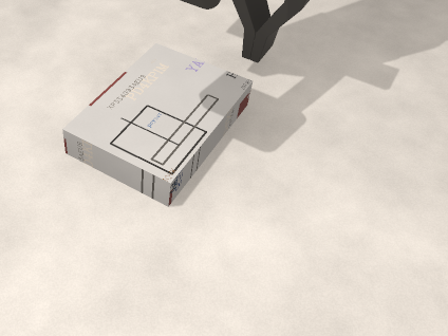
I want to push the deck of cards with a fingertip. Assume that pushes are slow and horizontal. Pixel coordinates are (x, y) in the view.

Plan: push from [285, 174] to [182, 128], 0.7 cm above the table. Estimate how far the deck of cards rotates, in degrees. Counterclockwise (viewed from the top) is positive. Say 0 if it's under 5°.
0
